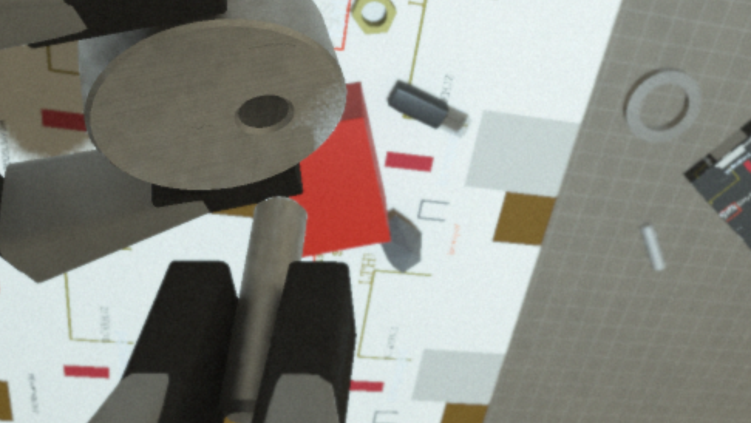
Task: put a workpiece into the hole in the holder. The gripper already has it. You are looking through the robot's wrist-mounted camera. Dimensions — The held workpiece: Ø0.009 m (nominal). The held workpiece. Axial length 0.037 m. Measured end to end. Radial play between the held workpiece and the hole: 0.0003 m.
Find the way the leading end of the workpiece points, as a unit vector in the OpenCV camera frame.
[0.00, -0.83, 0.56]

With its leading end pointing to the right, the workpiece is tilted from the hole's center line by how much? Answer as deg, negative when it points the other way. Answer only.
19

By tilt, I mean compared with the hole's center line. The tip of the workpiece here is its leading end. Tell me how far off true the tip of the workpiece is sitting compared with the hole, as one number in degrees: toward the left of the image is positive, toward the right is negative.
-19°

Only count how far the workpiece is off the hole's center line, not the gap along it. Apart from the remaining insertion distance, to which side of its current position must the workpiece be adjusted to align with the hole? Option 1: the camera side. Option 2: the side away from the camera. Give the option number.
2

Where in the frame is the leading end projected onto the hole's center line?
(291, 213)

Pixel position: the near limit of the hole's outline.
(260, 99)

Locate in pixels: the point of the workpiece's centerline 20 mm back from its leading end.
(265, 310)

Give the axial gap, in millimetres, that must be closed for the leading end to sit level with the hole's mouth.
23.1 mm

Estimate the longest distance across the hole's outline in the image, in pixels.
51

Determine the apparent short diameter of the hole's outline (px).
32

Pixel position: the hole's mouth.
(264, 115)

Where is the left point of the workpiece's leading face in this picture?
(264, 205)

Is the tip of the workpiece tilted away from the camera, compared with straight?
Yes

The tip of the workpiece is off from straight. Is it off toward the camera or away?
away

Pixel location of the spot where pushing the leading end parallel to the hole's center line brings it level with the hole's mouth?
(256, 107)

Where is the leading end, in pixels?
(282, 206)
